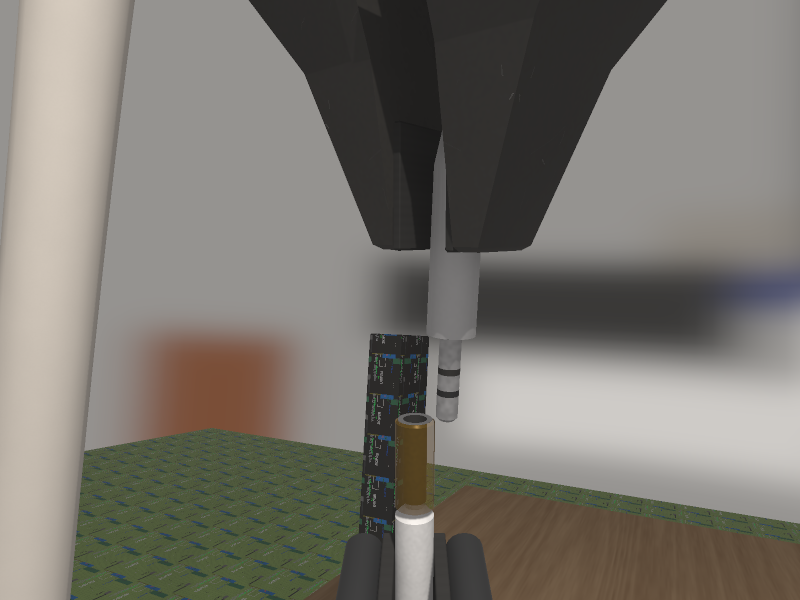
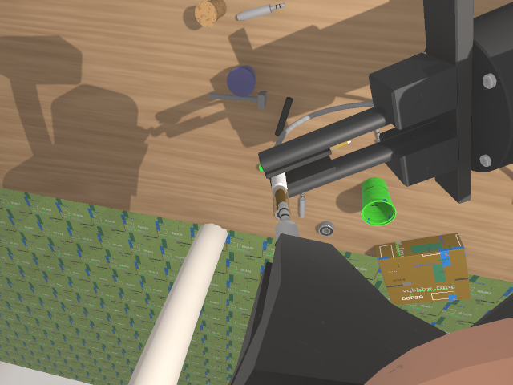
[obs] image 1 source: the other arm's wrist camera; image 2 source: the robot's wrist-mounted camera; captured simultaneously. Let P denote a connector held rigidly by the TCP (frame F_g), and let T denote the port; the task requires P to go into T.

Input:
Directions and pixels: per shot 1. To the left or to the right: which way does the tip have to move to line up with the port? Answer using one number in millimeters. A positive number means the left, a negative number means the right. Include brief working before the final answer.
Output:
Tip at (446, 419), port at (415, 419)
Gap along the axis ≈ 0.7 mm
Pushed straight in, it lands at (446, 423)
Its miss has a component of 31.4 px to the right
Scale that way ≈ 6.16 px/mm
Offset = 31.4 / 6.16 = 5.1 mm
Answer: 5.1
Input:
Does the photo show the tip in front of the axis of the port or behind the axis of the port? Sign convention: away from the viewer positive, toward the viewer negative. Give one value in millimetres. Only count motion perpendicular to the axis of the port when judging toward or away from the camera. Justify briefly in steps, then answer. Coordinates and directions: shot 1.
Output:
Shot 1: tip at (446, 419), port at (415, 419)
Shot 2: tip at (282, 204), port at (282, 214)
Let g be the gap along the axis, d the offset away from shot 1's camera, and s the offset to the right in shot 1
s ≈ 5.1 mm
In shot 1 it looks 0.0 mm out along the axis: 0.94 g + 0.34 d - 0.01 s = 0.0
In shot 2 it looks 0.6 mm across the axis (right is positive): -0.98 d - 0.21 s = 0.6
Solving: g = 0.7 mm, d = -1.7 mm
Answer: -1.7
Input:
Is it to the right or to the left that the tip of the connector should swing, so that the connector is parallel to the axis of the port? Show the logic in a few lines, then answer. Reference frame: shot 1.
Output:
Tip at (446, 419)
20 mm back along its center line: (452, 296)
If it were straight, that would be at (448, 295)
The difference has a component of 4.6 px to the right
At about 6.45 px/mm, that's 4.6 / 6.45 = 0.7 mm
Its back end leans asin(0.7 / 20) = 2° that way, so its tip points to the left
Answer: right
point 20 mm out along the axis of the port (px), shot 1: (415, 298)
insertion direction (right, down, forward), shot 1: [-0.01, 0.99, 0.13]
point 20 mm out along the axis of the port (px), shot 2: (286, 253)
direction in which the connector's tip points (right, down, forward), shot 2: [-0.02, -0.55, 0.83]
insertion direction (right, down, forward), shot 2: [0.00, -0.59, 0.81]
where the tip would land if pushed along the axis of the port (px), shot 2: (282, 203)
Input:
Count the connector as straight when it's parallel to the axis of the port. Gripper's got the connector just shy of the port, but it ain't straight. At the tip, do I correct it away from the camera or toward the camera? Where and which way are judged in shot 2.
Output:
Toward
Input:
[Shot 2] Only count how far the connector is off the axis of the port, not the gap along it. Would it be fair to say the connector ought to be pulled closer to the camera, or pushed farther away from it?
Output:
pushed
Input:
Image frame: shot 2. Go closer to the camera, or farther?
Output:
Farther.
